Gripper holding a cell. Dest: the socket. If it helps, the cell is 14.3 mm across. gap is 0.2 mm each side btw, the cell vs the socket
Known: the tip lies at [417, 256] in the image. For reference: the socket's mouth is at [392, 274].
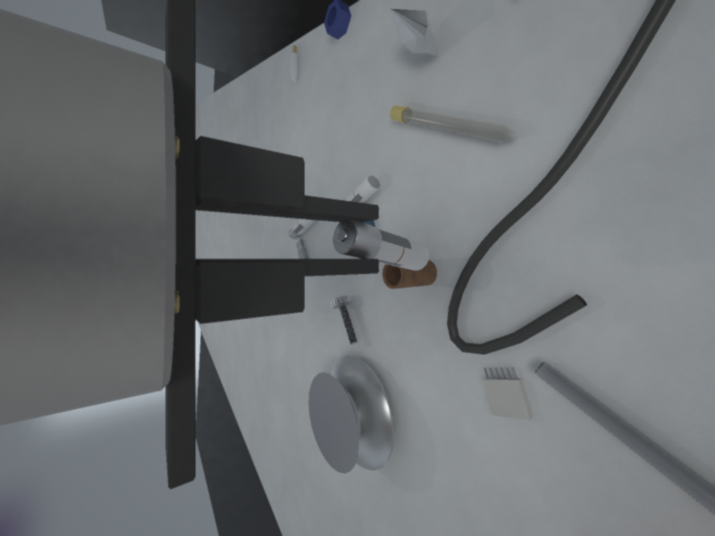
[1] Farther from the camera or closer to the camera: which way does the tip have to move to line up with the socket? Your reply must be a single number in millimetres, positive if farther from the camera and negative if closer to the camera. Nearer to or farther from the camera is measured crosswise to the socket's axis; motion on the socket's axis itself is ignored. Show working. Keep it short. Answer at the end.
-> Tip at [417, 256], socket at [392, 274]
Gap along the axis ≈ 21.3 mm
Pushed straight in, it lands at [443, 256]
Its miss has a component of 51.2 px closer to the camera
Scale that way ≈ 1.26 px/mm
Offset = 51.2 / 1.26 = 40.6 mm
Answer: +40.6
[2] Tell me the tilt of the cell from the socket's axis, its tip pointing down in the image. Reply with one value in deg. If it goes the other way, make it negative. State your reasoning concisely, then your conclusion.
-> Tip at [417, 256]
50 mm back along its center line: [344, 235]
If it were straight, that would be at [334, 256]
The difference has a component of 19.9 px up in the image
At about 2.53 px/mm, that's 19.9 / 2.53 = 7.9 mm
Its tail end leans asin(7.9 / 50) = 9° that way, so its tip points down in the image
Answer: +9
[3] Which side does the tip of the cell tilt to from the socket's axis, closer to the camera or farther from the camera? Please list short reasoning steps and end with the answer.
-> If it were straight, the cell would be seen about 41° from end-on
It's seen about 35° from end-on
Its tail end leans 41 - 35 = 6° closer to the camera, so its tip points farther from the camera
Answer: farther
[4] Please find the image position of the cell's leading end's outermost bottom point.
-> [416, 270]
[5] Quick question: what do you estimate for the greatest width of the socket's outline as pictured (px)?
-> 22
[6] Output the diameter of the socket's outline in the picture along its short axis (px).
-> 16
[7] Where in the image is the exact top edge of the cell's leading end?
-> [418, 242]
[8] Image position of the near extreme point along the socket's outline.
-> [400, 274]
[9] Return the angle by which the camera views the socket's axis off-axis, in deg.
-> 46
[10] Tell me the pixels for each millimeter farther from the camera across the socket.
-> 1.1
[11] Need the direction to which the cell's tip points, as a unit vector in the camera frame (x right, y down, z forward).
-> [0.70, 0.16, 0.70]
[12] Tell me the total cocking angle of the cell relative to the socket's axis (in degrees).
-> 11
